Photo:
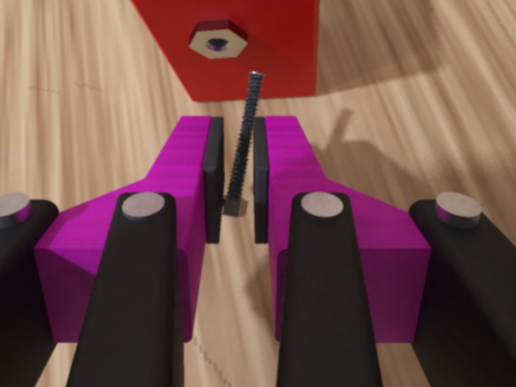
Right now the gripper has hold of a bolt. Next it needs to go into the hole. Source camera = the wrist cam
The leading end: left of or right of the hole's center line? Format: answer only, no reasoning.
Right

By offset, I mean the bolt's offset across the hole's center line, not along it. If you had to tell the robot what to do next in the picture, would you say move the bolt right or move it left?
I'd say move it left.

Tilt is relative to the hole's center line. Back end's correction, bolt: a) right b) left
a

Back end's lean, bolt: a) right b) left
b

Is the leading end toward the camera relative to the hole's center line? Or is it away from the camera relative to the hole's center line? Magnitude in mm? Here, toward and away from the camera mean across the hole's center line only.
Away, 2 mm

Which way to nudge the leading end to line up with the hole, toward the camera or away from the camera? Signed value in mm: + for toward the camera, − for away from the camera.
2

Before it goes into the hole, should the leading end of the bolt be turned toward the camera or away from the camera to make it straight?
away

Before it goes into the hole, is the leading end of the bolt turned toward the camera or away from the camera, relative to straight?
toward
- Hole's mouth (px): [218, 44]
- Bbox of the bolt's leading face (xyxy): [249, 71, 264, 74]
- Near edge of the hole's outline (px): [217, 39]
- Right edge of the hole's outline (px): [227, 45]
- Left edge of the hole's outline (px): [208, 44]
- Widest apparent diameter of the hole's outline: 19 px
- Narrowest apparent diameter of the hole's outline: 10 px
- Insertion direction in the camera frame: [0.00, -0.91, 0.42]
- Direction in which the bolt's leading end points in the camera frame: [0.18, -0.98, 0.04]
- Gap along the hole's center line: 5 mm
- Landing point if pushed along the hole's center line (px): [257, 50]
